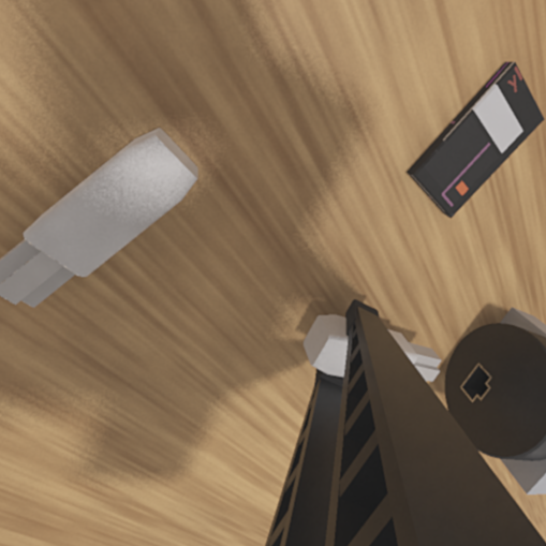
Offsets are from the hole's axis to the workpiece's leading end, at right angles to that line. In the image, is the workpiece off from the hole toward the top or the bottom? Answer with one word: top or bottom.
top

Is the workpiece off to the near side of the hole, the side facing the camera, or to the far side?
far

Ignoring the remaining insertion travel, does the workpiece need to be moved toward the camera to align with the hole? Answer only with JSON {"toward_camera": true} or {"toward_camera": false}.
{"toward_camera": true}

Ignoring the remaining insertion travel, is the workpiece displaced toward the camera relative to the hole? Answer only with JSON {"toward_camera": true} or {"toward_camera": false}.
{"toward_camera": false}
